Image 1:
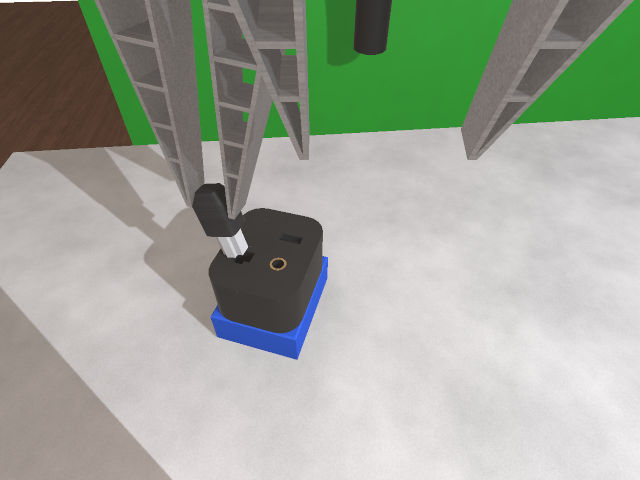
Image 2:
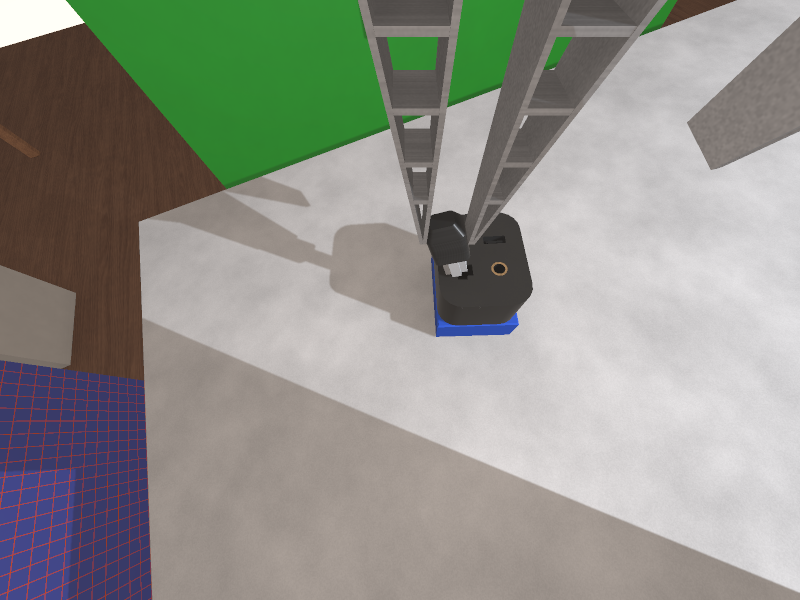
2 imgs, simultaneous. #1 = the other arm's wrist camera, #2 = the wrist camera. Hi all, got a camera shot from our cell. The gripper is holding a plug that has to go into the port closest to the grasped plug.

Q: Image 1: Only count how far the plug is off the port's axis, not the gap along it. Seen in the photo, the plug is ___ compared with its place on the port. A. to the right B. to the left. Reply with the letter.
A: B

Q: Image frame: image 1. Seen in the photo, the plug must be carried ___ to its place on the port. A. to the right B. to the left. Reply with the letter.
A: A

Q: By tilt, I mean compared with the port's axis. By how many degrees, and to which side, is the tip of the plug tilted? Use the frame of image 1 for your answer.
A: 10.1° to the right

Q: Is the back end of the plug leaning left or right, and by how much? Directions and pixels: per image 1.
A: Left, 10.1°

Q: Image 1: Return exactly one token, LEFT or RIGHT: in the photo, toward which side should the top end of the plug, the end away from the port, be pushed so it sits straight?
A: RIGHT

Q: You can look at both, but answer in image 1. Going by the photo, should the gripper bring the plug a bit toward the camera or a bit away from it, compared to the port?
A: A bit toward the camera, 2.2 mm.

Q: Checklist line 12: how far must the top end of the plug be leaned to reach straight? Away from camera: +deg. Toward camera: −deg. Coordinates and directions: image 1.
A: -11.7°
